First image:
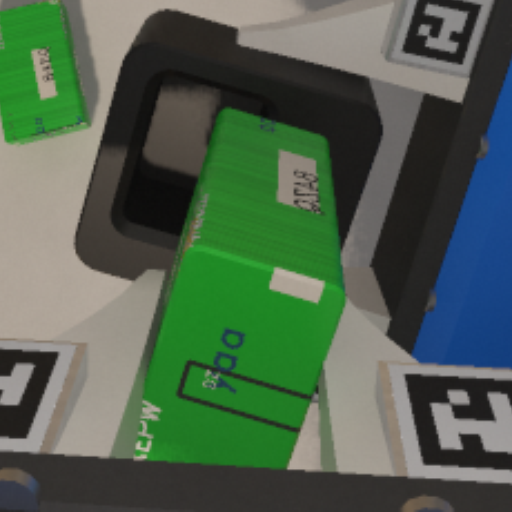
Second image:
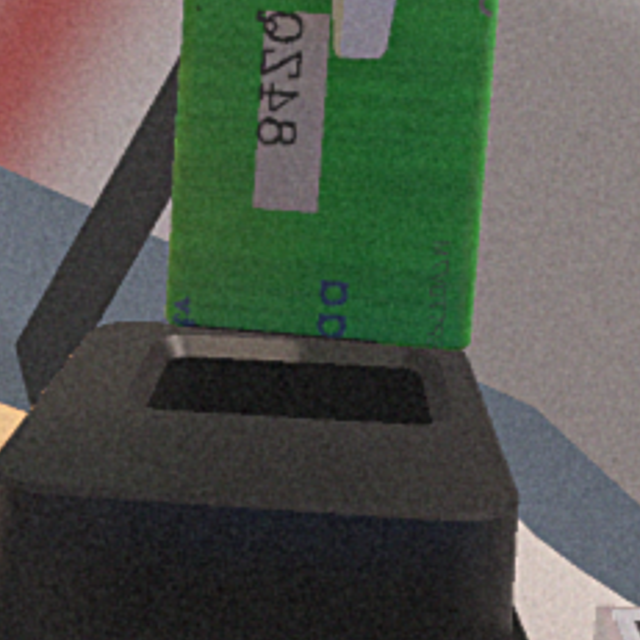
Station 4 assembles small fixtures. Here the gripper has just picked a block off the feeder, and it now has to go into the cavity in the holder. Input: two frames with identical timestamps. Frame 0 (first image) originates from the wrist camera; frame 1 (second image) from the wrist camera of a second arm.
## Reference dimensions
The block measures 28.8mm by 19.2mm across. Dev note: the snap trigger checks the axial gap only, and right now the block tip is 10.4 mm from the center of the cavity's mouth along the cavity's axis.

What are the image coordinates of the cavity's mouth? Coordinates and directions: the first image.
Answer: (193,168)

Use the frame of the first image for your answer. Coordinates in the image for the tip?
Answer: (251,197)

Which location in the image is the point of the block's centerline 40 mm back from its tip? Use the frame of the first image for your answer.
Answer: (237,339)

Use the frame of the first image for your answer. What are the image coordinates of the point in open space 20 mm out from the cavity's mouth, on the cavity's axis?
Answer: (181,223)

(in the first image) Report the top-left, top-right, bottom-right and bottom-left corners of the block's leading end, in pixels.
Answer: (222,107), (327,139), (279,284), (178,254)

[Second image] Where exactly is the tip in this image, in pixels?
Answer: (317,312)

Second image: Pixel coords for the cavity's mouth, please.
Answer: (290,374)

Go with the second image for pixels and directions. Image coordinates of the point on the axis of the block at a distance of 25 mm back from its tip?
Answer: (334,66)

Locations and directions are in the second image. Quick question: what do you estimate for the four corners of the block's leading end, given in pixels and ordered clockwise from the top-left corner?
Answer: (193,280), (446,301), (467,351), (167,325)

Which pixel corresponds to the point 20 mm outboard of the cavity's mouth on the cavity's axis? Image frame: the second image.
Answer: (296,199)

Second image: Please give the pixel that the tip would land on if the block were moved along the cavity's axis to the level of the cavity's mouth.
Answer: (313,412)

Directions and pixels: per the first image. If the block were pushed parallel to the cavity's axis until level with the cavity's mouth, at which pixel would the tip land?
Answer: (253,170)

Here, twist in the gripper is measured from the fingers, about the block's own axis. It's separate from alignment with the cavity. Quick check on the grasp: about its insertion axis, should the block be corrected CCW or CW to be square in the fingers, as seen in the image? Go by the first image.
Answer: CCW

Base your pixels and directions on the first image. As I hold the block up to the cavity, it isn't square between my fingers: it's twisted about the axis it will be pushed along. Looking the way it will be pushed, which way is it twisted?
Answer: Clockwise

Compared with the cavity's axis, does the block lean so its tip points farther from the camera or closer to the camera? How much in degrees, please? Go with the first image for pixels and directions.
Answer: Farther, 2°

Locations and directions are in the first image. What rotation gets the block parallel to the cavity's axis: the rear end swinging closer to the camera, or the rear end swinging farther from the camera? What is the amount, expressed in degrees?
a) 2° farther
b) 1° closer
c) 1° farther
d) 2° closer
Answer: a

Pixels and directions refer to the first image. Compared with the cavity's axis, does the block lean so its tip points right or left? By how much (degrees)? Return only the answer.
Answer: Right, 1°
